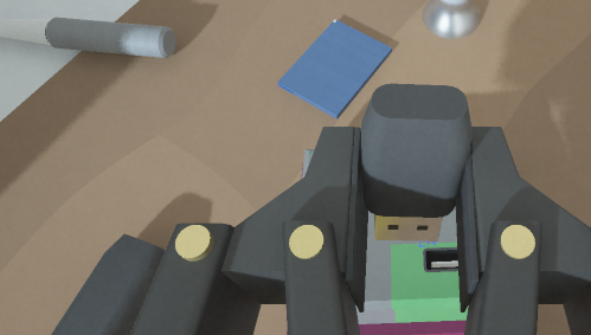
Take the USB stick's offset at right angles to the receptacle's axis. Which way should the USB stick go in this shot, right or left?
It should go right.

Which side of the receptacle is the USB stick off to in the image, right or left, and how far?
Left, 10.0 mm

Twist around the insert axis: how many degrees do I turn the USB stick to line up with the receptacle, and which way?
2°, counterclockwise

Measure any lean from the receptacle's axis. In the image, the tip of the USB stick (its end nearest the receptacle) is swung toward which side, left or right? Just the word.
left

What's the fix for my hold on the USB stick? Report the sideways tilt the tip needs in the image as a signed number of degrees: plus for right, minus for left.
3°

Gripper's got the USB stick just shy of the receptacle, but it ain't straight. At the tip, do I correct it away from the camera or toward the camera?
Away

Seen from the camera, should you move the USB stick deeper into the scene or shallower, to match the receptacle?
Deeper

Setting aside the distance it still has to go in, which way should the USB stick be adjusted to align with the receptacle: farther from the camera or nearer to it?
Farther
